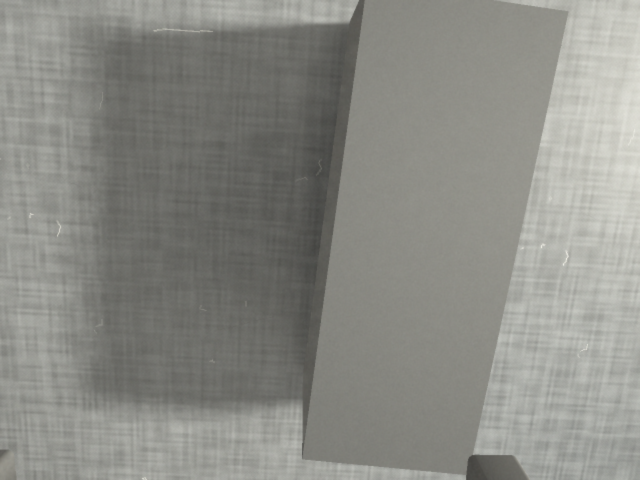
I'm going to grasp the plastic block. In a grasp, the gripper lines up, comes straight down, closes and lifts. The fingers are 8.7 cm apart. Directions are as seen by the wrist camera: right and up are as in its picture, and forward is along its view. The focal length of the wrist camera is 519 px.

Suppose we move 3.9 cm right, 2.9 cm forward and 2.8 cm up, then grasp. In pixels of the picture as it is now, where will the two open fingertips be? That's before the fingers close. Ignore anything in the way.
(243, 302) and (589, 309)

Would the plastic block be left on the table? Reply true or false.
true
